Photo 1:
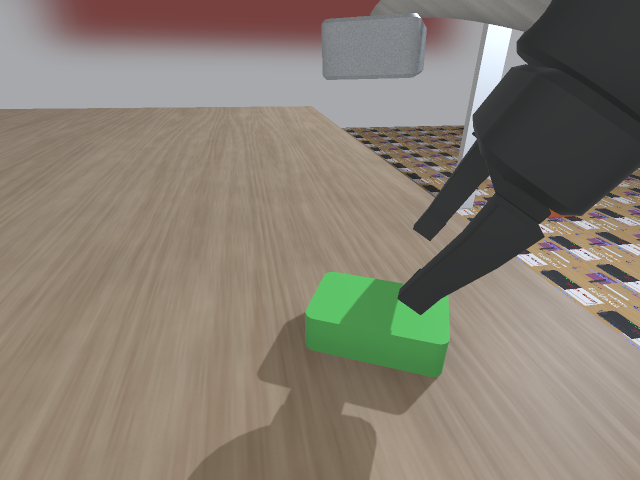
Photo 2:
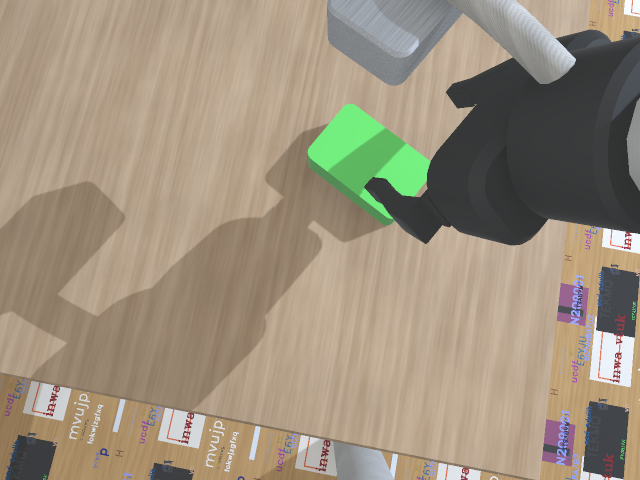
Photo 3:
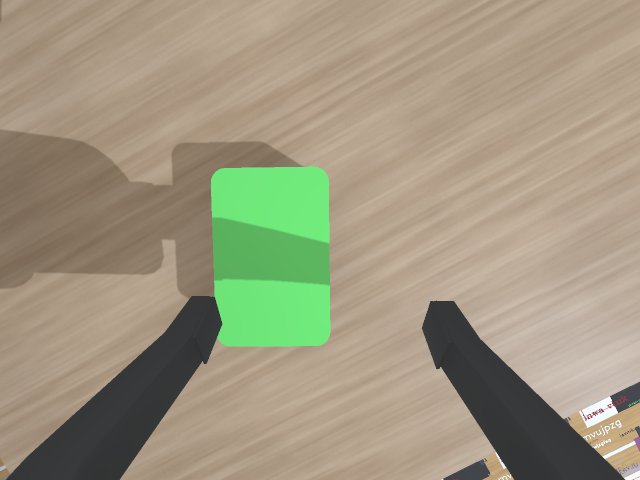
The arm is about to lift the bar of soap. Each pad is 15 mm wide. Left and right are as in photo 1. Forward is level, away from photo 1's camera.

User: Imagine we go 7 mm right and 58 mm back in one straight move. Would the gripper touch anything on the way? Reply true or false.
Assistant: false
